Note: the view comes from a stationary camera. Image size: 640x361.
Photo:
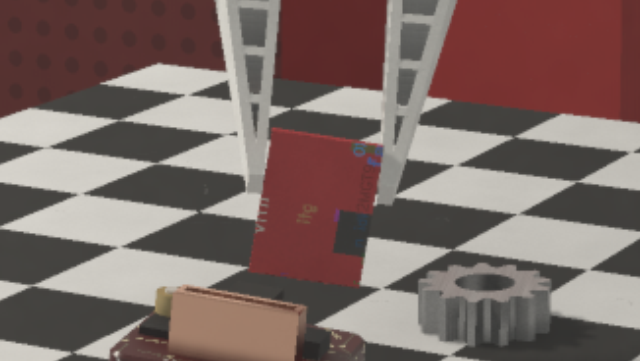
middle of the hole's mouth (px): [240, 298]
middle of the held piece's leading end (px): [304, 278]
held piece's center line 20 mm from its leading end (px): [319, 190]
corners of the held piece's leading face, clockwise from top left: [248, 268], [359, 285], [359, 288], [248, 272]
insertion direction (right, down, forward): [-0.11, 0.98, 0.17]
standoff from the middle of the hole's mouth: 3.3 mm
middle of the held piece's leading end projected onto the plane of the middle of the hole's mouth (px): [302, 293]
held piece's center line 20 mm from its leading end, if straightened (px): [312, 189]
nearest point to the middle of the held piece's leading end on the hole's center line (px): [241, 283]

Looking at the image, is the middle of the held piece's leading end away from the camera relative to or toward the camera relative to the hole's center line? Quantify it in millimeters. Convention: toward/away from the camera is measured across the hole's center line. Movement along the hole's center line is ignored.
6.9 mm away

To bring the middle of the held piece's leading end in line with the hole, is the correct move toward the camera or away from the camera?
toward

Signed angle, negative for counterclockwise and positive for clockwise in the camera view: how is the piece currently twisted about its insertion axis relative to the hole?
-16°

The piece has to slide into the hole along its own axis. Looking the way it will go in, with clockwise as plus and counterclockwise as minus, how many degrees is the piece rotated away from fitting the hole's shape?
-16°

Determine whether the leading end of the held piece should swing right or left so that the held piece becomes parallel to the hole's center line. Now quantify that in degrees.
4° right

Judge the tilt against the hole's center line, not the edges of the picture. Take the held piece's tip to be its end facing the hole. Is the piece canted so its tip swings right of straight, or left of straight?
Left

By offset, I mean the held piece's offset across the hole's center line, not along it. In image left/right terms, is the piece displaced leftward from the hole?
No

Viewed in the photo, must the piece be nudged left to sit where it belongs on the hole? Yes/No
Yes
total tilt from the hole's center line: 4°
